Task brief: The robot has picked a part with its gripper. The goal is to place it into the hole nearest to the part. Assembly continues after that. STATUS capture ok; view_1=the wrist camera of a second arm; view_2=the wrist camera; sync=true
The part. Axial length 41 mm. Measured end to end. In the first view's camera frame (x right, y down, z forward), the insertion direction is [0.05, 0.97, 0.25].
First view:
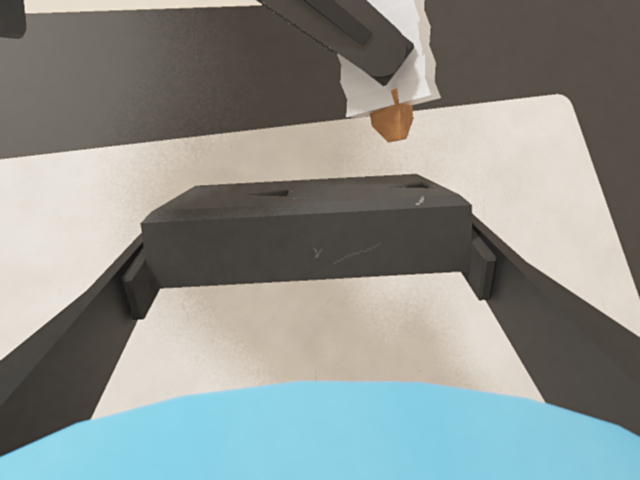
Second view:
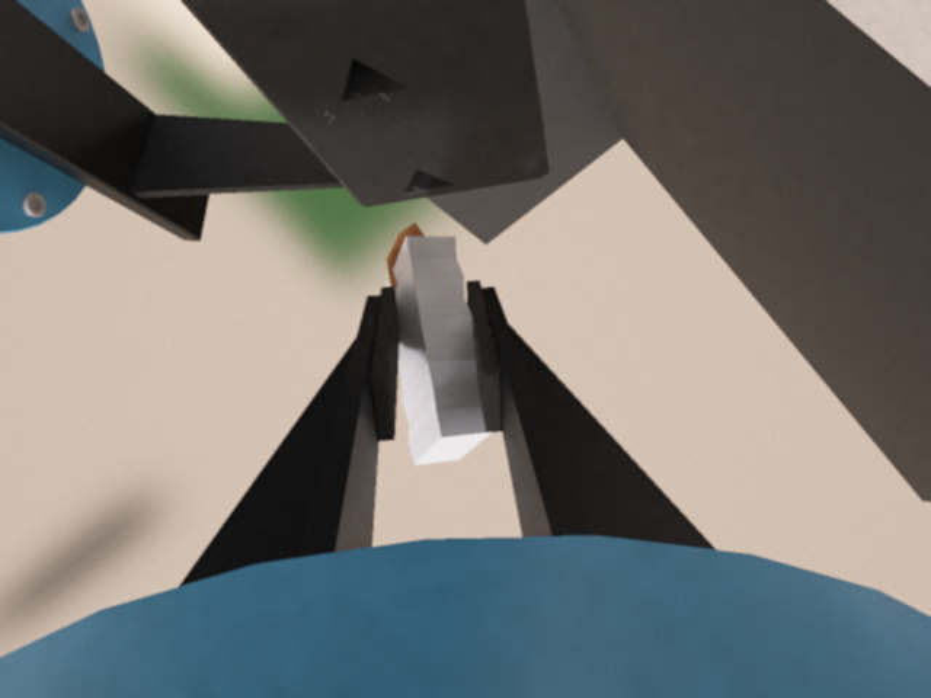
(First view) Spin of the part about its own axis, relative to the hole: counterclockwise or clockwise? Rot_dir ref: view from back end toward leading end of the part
Clockwise
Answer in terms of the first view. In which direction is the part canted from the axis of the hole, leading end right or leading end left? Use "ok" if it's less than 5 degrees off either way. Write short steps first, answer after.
Leading end at [398, 140]
20 mm back along its center line: [383, 48]
If it were straight, that would be at [398, 43]
The difference has a component of 14.9 px left
At about 4.76 px/mm, that's 14.9 / 4.76 = 3.1 mm
Its back end leans asin(3.1 / 20) = 9° that way, so its leading end points right
Answer: Right
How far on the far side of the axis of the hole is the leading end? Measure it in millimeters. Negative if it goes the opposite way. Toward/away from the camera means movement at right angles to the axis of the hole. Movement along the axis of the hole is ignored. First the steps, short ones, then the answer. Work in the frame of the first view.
The first view: leading end at [398, 140], hole at [415, 185]
The second view: leading end at [412, 229], hole at [425, 184]
Let g be the gap along the axis, d the offset away from the first view's camera, and s the offset to the right in the first view
s ≈ -3.7 mm
In the first view it looks 10.0 mm out along the axis: 0.99 g + 0.15 d = 10.0
In the second view it looks -3.1 mm across the axis (right is positive): 1.0 d = -3.1
Solving: g = 10.6 mm, d = -3.1 mm
Answer: -3.1
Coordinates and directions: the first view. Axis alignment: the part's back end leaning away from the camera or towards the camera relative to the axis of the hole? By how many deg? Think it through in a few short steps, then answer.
If it were straight, the part would be seen about 87° from end-on
It's seen about 93° from end-on
Its back end leans 93 - 87 = 6° away from the camera, so its leading end points towards the camera
Answer: Away, 6 degrees
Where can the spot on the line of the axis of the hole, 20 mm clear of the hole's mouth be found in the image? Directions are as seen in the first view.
[415, 96]
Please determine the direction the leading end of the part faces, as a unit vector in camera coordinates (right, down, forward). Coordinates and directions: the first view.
[0.18, 0.97, 0.13]
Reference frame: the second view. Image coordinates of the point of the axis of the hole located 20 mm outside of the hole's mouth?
[433, 283]
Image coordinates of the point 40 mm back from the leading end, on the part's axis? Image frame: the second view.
[449, 443]
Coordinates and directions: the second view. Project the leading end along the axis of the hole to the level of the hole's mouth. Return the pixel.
[408, 176]
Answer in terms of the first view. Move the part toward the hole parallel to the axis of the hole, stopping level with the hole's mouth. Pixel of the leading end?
[398, 188]
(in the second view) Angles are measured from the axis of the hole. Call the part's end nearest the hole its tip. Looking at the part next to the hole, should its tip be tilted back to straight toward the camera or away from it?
Its tip should be tilted back toward the camera.
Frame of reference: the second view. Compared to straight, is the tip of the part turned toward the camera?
No
